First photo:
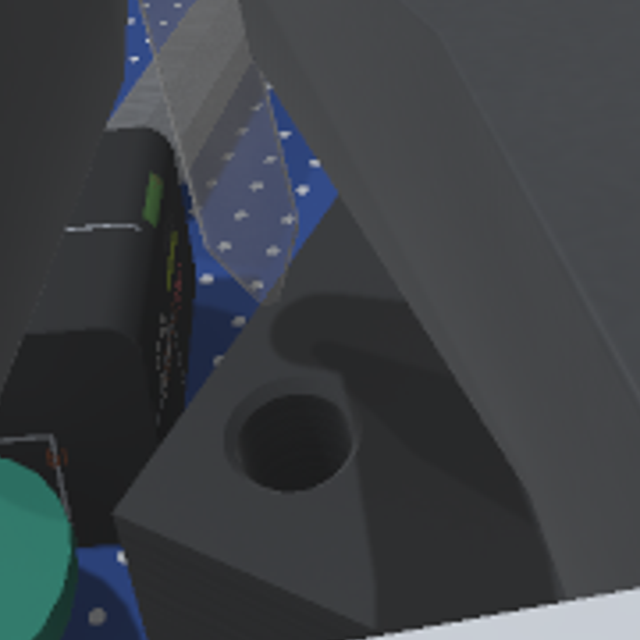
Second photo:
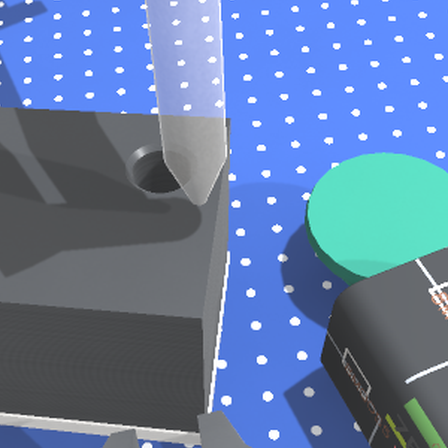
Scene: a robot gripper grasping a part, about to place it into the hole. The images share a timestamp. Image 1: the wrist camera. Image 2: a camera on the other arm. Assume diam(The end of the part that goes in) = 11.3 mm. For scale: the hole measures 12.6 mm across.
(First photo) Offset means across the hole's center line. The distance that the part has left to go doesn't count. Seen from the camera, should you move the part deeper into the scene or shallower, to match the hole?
Shallower

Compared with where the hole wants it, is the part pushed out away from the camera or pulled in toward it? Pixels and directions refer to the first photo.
Pushed out

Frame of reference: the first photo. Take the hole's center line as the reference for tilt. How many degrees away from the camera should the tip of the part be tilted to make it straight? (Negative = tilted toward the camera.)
-6°

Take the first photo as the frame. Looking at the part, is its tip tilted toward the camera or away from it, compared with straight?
away
